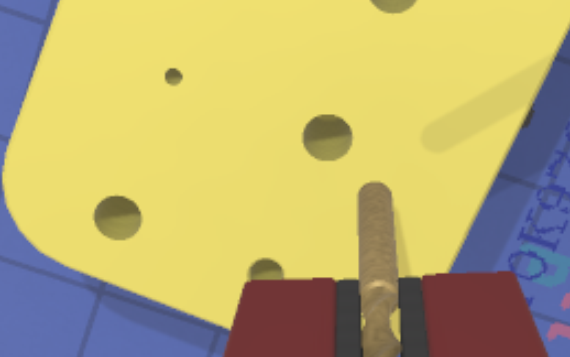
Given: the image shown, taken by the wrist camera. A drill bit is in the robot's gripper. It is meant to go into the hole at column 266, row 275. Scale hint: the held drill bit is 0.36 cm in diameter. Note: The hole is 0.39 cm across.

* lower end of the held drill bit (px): (374, 196)
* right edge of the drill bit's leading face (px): (392, 197)
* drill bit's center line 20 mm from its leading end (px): (378, 280)
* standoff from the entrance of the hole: 6 mm
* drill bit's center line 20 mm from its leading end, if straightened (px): (378, 280)
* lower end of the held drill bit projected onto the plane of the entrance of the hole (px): (373, 173)
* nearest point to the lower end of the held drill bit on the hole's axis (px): (263, 301)
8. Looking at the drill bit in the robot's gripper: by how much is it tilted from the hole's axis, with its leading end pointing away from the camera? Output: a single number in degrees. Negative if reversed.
0
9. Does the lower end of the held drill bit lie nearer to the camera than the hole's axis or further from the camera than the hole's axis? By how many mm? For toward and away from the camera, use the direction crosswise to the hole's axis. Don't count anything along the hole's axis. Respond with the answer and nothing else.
nearer, 13 mm
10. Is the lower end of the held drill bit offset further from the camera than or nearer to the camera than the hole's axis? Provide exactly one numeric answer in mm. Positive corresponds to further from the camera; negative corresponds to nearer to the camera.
-13
